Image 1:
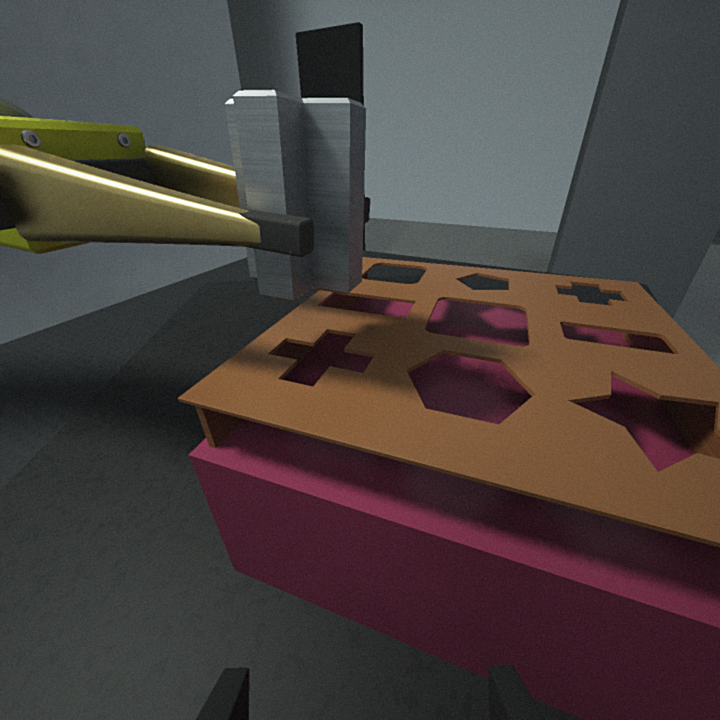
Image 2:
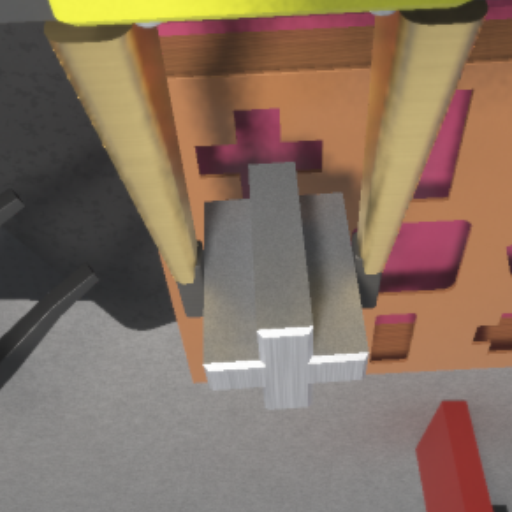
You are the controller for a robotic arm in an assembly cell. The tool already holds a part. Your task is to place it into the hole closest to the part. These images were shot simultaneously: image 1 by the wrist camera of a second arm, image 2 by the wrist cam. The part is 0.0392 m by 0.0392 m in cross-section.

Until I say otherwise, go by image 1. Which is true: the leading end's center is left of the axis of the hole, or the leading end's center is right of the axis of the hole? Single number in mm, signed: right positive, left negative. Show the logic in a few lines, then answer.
Leading end at (306, 282), hole at (321, 353)
Gap along the axis ≈ 27.6 mm
Pushed straight in, it lands at (312, 347)
Its miss has a component of 7.7 px left
Scale that way ≈ 2.5 px/mm
Offset = 7.7 / 2.5 = 3.1 mm
=> -3.1

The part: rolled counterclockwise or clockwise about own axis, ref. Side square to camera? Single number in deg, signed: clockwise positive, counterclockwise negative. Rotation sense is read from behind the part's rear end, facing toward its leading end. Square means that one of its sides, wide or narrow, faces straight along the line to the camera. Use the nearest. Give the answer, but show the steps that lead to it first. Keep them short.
Across its leading end, its midline runs from (263, 275) to (352, 289)
Square to the camera, that would run from (254, 283) to (355, 281)
So it's rolled about 30° clockwise
=> 30

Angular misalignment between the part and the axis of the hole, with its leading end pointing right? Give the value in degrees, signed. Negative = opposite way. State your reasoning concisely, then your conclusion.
Leading end at (306, 282)
50 mm back along its center line: (296, 118)
If it were straight, that would be at (289, 118)
The difference has a component of 7.1 px right
At about 3.47 px/mm, that's 7.1 / 3.47 = 2.0 mm
Its rear end leans asin(2.0 / 50) = 2° that way, so its leading end points left
=> -2

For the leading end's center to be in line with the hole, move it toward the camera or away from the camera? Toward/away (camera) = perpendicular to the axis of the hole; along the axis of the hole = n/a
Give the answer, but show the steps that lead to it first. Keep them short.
Image 1: leading end at (306, 282), hole at (321, 353)
Image 2: leading end at (273, 208), hole at (260, 159)
Let g be the gap along the axis, d the offset away from image 1's camera, and s the offset to the right in image 1
s ≈ -3.1 mm
In image 1 it looks 26.7 mm out along the axis: 0.86 g + 0.52 d + 0.01 s = 26.7
In image 2 it looks 3.6 mm across the axis (right is positive): 0.85 d + 0.52 s = 3.6
Solving: g = 27.4 mm, d = 6.1 mm
=> toward

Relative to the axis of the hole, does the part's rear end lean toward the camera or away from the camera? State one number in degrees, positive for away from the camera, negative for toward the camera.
0
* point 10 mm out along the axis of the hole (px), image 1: (319, 331)
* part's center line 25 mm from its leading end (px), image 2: (279, 278)
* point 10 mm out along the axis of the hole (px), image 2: (260, 181)
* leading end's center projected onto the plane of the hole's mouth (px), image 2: (270, 145)

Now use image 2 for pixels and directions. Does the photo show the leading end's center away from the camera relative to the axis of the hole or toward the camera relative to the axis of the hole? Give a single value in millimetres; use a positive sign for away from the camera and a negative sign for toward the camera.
-5.7

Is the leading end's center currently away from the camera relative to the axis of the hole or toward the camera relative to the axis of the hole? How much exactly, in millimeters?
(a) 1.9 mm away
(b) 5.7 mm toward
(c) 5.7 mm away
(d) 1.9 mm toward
b
